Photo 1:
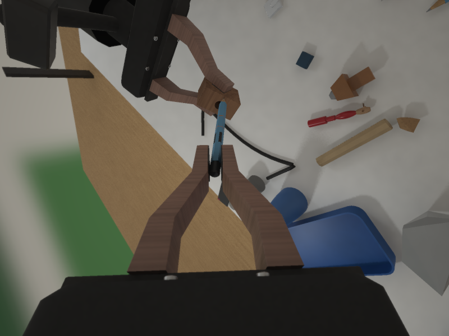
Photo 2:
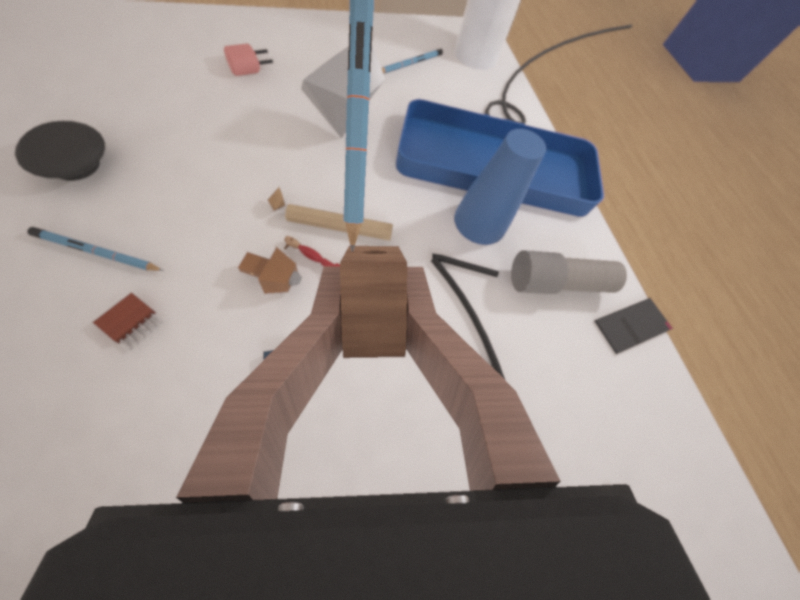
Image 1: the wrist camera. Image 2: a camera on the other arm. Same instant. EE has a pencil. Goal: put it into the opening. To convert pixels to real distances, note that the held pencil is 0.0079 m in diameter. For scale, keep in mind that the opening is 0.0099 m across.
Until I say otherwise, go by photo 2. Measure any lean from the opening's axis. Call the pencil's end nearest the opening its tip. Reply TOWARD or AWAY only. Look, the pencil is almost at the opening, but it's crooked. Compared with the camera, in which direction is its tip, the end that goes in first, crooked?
AWAY
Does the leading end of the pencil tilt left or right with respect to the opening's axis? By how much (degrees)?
4° left
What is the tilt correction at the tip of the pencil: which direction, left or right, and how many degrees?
Right, 4°
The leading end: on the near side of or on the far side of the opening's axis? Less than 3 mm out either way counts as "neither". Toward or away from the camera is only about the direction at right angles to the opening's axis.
neither
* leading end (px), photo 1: [223, 98]
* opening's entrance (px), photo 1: [219, 105]
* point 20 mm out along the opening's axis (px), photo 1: [219, 115]
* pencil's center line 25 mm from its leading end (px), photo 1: [222, 111]
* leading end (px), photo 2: [352, 251]
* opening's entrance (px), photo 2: [374, 252]
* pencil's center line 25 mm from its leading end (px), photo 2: [354, 187]
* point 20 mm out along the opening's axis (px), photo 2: [374, 201]
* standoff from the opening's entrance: 0.2 mm
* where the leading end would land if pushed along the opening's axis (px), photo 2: [352, 252]
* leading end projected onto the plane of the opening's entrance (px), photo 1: [223, 98]
